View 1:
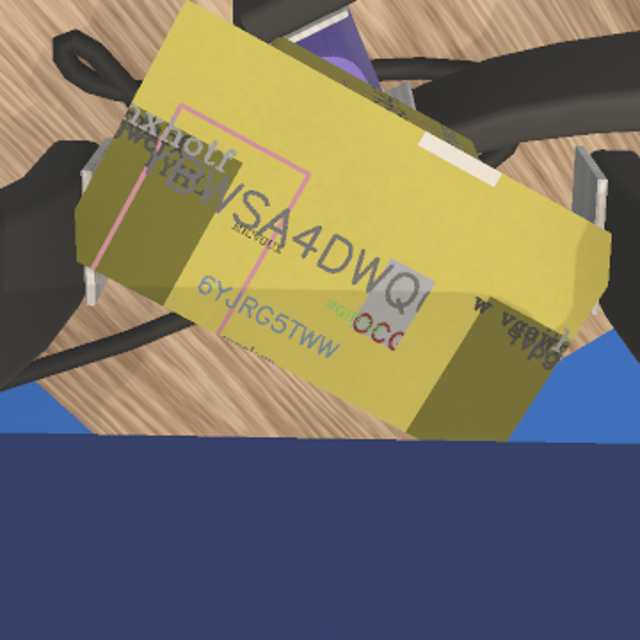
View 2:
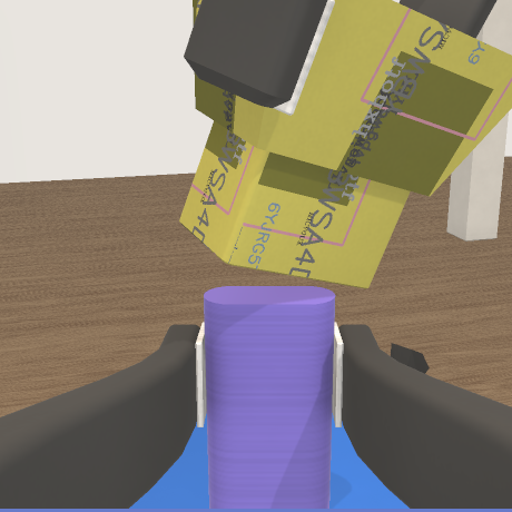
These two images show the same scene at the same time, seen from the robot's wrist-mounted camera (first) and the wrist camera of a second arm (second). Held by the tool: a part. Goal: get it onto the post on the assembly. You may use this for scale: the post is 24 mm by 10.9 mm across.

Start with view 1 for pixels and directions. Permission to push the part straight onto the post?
No. Swing the part's back end 4° to the right and 20° away from the viewer, pivoting on its leading end. Roll it 32° clockwise, as seen from its back end. Move the part 1.7 mm to the right and 0.7 mm away from the viewer. Then guide it straight on.
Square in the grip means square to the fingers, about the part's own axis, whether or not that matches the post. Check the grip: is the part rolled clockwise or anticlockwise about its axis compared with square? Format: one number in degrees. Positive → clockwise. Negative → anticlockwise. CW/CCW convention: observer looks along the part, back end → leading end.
28
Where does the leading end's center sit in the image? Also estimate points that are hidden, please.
(344, 147)
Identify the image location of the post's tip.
(349, 123)
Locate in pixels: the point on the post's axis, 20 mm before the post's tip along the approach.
(375, 198)
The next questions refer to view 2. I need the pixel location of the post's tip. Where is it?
(269, 294)
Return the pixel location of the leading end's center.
(275, 255)
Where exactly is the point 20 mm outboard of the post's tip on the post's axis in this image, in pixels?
(269, 185)
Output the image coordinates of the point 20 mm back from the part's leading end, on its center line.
(315, 151)
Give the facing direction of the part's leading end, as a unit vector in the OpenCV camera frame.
[-0.35, 0.88, 0.31]
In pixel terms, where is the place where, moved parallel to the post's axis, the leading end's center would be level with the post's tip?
(275, 292)
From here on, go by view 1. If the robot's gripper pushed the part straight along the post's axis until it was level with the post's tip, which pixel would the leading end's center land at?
(336, 122)
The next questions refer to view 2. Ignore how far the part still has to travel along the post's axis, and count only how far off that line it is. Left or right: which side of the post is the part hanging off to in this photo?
right
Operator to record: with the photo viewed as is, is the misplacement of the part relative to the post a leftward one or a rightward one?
Rightward
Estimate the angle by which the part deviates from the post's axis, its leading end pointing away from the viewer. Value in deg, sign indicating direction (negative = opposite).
-1
